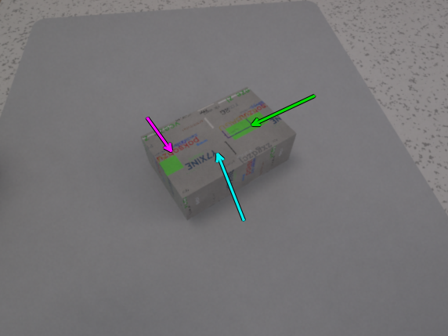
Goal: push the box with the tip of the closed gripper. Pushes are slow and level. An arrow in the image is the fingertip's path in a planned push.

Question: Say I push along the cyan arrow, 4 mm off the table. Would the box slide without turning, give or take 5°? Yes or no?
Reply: Yes

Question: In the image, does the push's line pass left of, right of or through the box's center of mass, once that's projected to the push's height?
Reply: Through it

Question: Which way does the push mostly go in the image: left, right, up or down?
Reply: up
